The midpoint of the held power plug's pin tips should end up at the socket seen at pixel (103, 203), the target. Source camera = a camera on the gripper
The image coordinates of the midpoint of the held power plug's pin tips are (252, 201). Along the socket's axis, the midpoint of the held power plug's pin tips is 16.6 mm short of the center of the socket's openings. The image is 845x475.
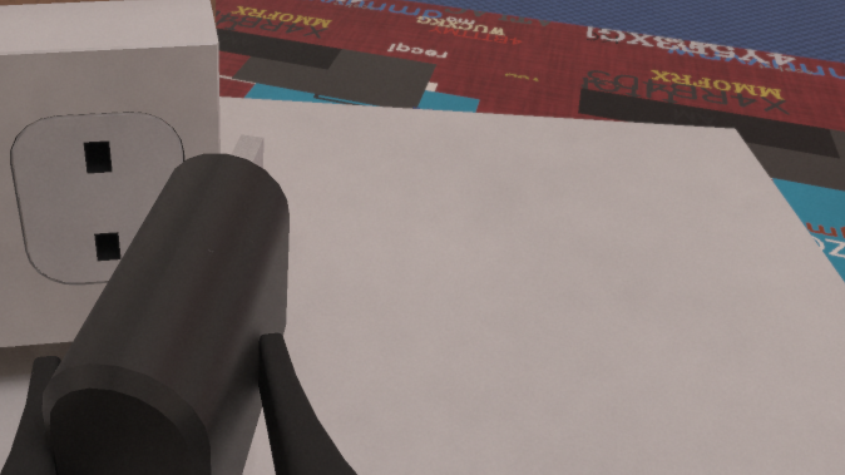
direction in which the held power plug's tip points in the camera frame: [0.24, -0.50, 0.83]
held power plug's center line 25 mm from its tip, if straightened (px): (272, 295)
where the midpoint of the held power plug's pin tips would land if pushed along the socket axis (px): (242, 152)

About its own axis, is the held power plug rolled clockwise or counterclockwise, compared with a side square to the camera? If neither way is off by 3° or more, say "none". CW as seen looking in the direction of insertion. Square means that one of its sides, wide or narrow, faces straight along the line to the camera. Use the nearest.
counterclockwise

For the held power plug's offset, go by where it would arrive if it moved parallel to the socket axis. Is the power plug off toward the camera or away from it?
toward

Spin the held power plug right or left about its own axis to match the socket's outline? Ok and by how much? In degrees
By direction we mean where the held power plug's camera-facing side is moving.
0°

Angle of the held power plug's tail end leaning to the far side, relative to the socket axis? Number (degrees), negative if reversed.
-1
